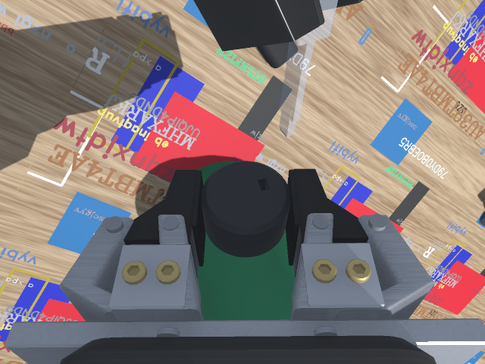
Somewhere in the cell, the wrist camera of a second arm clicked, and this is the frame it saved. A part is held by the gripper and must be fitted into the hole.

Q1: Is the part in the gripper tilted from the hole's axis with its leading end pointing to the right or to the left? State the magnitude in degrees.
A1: left, 1°
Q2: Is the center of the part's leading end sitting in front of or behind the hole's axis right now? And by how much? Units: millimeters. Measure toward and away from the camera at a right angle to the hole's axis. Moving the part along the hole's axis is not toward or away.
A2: behind, 2.0 mm
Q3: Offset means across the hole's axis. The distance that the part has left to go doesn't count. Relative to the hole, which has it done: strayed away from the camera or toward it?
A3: away
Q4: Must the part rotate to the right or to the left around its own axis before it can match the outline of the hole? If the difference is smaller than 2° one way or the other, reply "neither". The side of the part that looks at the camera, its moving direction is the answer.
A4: left
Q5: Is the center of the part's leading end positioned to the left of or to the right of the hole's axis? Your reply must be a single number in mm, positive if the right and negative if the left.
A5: +4.4
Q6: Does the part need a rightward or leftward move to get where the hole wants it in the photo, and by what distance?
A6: Leftward, 4.4 mm
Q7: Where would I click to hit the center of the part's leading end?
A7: (286, 132)
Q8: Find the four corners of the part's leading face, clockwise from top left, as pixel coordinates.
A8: (280, 130), (286, 128), (291, 135), (286, 137)
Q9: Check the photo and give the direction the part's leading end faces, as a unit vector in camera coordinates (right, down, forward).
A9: [-0.03, 0.60, 0.80]
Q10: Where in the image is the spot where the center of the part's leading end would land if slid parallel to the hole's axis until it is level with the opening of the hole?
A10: (279, 181)
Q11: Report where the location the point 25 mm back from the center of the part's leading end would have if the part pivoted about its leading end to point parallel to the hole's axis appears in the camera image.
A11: (298, 50)
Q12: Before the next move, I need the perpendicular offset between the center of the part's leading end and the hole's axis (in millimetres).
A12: 4.9 mm
